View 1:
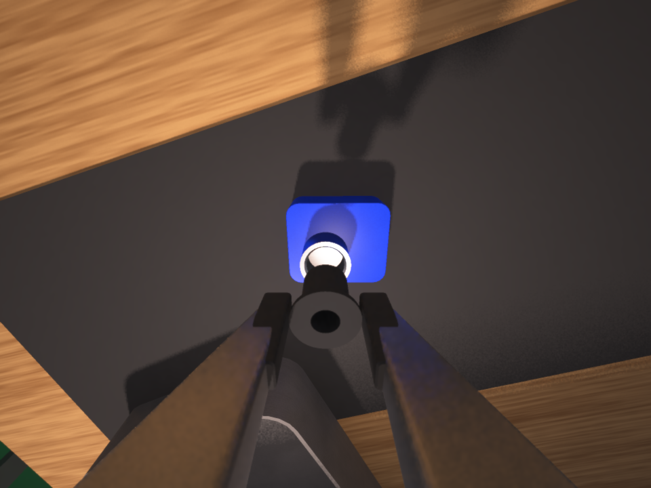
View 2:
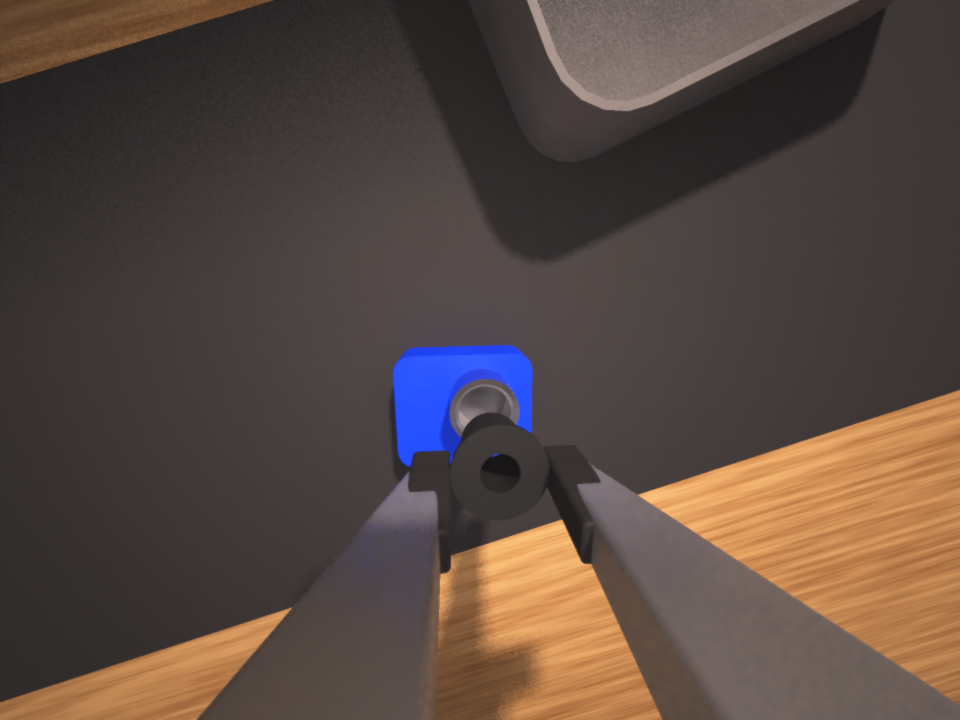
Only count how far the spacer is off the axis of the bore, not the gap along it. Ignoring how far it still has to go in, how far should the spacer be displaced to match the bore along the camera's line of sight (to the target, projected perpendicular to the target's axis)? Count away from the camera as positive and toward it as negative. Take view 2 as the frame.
-2 mm
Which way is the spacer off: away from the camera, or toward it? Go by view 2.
away
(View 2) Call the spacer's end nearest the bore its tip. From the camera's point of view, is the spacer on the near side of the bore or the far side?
The far side.
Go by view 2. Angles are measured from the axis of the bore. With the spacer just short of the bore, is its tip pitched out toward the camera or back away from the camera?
Back away from the camera
